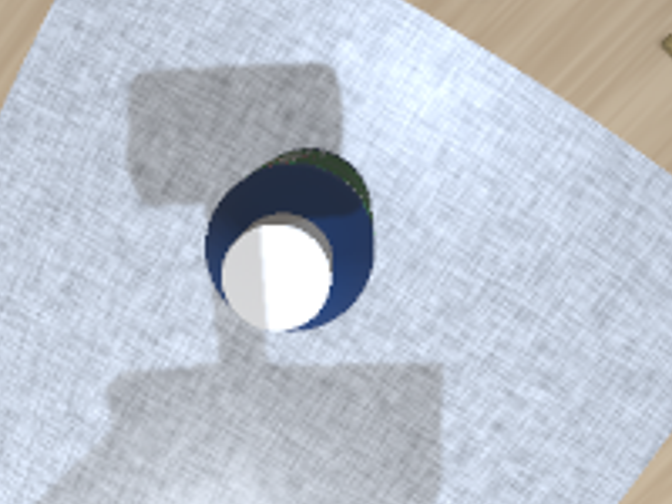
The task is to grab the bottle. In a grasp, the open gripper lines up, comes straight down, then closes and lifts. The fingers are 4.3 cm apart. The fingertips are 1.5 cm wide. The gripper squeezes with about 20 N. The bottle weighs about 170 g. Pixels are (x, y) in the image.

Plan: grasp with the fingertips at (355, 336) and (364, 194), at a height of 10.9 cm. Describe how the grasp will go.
It slips out as the fingers close.
